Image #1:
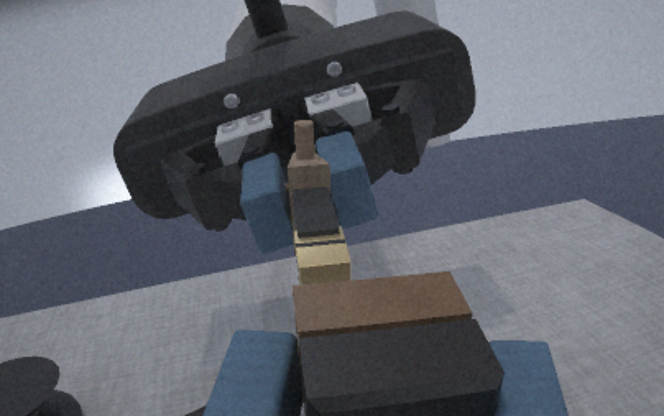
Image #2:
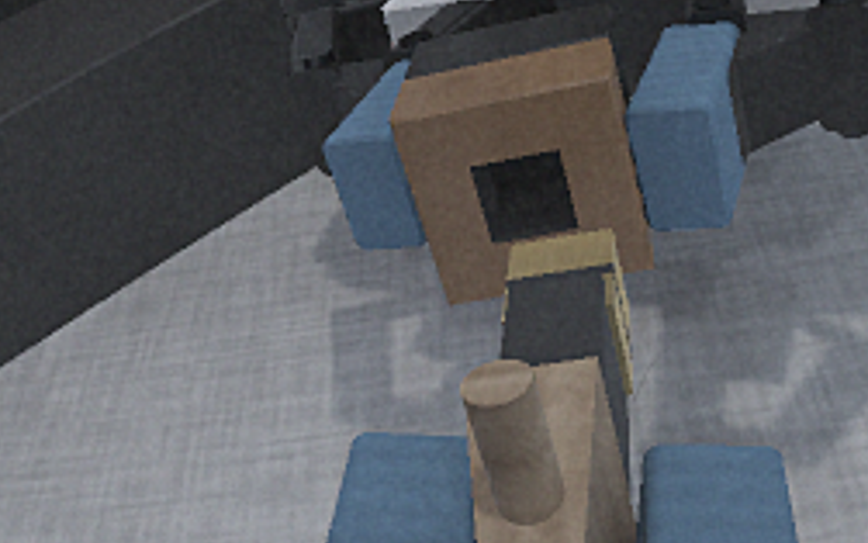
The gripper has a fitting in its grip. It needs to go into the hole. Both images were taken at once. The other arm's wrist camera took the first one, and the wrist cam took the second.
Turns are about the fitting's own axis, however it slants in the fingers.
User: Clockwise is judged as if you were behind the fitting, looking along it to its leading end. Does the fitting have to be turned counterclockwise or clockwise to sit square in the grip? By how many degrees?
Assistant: 13° clockwise
